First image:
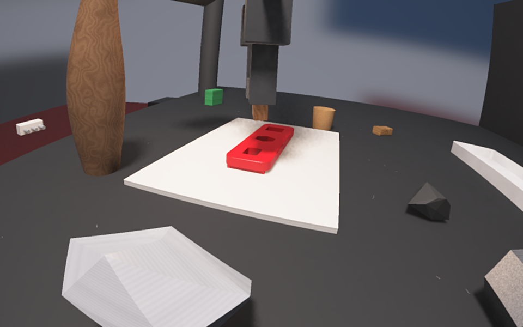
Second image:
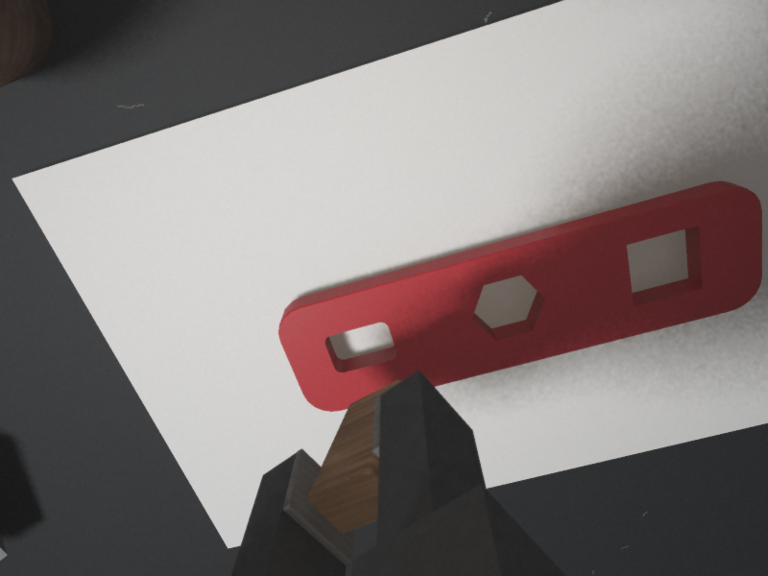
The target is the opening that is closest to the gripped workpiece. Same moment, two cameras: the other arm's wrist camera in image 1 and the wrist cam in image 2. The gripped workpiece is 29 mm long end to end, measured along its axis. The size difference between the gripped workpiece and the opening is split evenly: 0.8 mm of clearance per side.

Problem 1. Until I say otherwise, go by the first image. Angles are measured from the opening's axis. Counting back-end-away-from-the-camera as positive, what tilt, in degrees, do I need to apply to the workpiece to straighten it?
15 degrees
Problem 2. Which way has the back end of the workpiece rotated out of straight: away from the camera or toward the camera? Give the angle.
Toward the camera, 15°
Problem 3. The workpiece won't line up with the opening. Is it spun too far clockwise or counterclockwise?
It's spun 22° too far counterclockwise.
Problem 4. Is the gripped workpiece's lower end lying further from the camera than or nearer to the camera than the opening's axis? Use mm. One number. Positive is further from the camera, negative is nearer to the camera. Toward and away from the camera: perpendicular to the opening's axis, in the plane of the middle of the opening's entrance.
6.3
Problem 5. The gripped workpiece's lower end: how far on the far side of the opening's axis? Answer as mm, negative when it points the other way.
6.3
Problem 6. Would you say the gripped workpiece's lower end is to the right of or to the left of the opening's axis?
Right
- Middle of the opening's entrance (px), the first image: (252, 151)
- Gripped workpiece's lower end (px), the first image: (259, 115)
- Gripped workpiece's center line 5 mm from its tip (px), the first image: (259, 110)
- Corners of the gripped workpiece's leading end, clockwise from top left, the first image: (252, 111), (265, 111), (268, 120), (253, 120)
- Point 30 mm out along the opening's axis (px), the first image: (255, 117)
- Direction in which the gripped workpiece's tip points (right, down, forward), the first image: [-0.01, 0.82, 0.57]
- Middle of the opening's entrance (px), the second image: (361, 348)
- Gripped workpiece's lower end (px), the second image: (387, 409)
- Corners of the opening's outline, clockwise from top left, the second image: (322, 337), (386, 320), (398, 358), (336, 374)
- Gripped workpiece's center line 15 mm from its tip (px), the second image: (372, 452)
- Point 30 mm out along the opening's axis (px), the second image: (358, 409)
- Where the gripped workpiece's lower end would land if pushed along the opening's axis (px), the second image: (385, 347)
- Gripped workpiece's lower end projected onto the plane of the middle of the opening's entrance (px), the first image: (256, 149)
